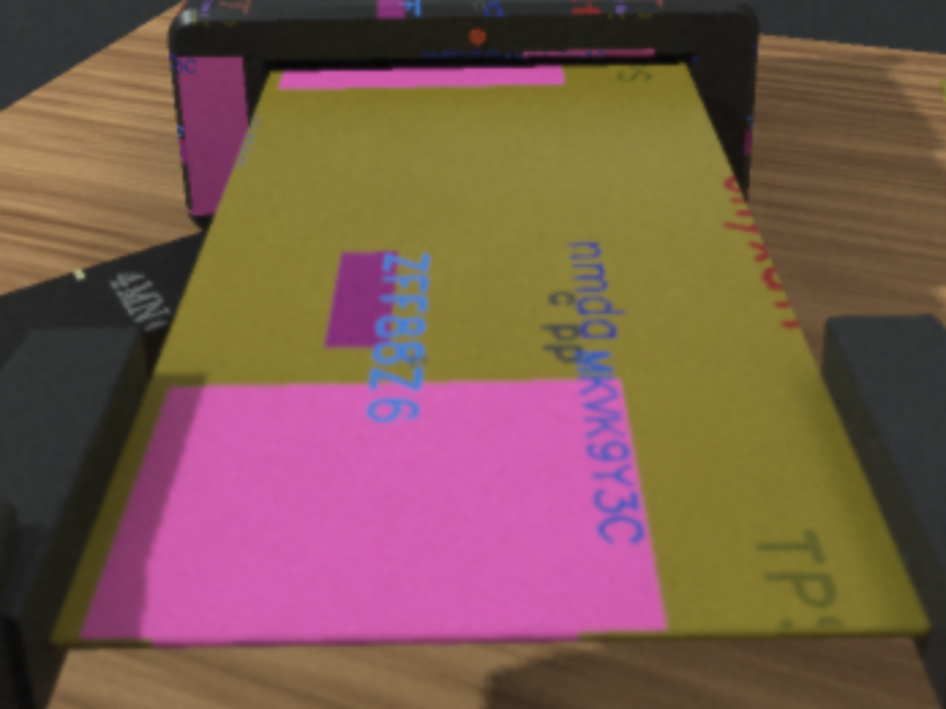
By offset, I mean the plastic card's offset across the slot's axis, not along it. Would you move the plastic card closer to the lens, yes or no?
No
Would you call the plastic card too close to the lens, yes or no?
Yes
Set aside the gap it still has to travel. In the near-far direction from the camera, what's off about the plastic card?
It's too near the camera.
